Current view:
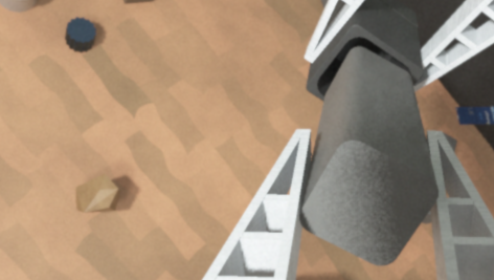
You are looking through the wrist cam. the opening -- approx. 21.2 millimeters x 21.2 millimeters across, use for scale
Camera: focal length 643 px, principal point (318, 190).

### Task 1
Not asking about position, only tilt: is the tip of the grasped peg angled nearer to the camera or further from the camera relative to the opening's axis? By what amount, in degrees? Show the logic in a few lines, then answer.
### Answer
If it were straight, the grasped peg would be seen about 28° from end-on
It's seen about 16° from end-on
Its rear end leans 28 - 16 = 12° nearer to the camera, so its tip points further from the camera
So: 12° further
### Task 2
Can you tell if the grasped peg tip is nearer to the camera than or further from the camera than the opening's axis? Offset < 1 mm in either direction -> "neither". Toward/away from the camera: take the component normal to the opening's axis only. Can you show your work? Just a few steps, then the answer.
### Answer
Tip at (367, 90), opening at (363, 81)
Gap along the axis ≈ 8.8 mm
Pushed straight in, it lands at (368, 74)
Its miss has a component of 6.4 px nearer to the camera
Scale that way ≈ 3.27 px/mm
Offset = 6.4 / 3.27 = 2.0 mm
So: nearer
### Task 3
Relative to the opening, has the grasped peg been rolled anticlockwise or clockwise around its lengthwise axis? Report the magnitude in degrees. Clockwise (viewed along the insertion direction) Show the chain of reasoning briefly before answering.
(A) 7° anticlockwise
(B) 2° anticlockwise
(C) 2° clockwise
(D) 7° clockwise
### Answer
Across its tip, its midline runs from (337, 73) to (398, 106)
Matched to the opening, that would run from (339, 69) to (395, 110)
So it's rolled about 7° anticlockwise
So: A
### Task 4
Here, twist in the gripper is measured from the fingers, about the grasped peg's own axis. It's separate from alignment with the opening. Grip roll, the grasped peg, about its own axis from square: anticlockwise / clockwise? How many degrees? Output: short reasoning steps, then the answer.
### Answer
Across its tip, its midline runs from (337, 73) to (398, 106)
Square in the fingers, that would run from (332, 90) to (403, 90)
So it's rolled about 29° clockwise
So: 29° clockwise
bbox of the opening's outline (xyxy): [311, 30, 418, 126]
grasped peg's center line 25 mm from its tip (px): (367, 120)
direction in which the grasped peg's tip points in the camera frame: [0.07, -0.41, 0.91]
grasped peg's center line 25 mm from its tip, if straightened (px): (366, 141)
